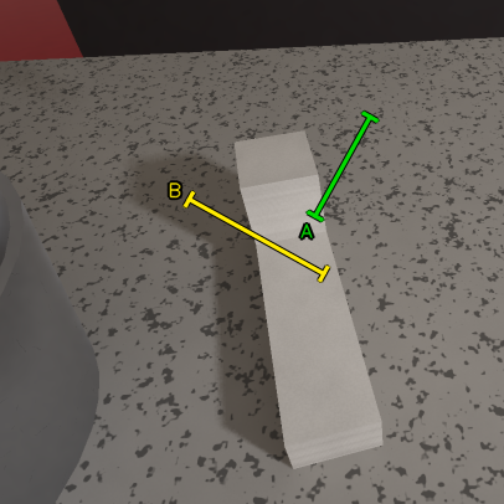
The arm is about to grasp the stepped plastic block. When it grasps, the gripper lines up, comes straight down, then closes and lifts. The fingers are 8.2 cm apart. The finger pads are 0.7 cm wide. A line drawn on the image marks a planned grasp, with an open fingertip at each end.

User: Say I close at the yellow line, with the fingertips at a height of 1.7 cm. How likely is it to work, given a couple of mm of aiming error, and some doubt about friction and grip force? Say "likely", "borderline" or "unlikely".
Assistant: unlikely
